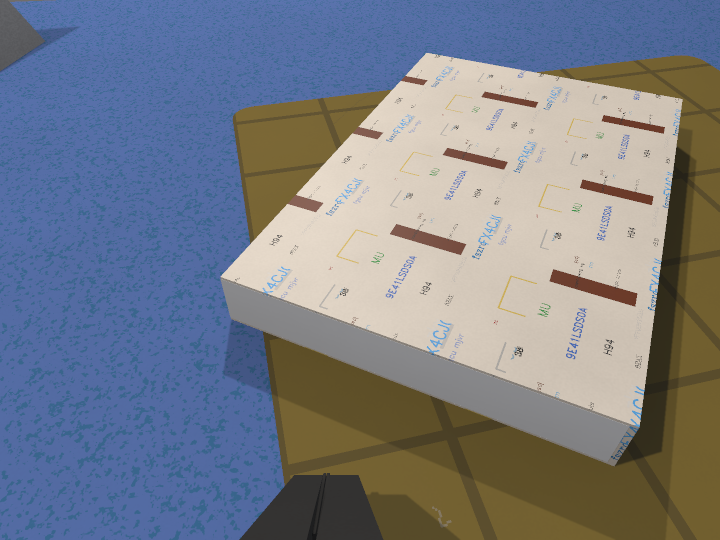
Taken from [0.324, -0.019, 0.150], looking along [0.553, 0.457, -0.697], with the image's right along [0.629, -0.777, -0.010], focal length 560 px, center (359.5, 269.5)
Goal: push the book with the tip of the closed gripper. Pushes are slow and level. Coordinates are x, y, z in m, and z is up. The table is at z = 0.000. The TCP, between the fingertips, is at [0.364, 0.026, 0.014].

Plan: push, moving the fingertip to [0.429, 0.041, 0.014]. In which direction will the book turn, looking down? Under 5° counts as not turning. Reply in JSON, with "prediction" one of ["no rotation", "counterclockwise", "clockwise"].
{"prediction": "no rotation"}
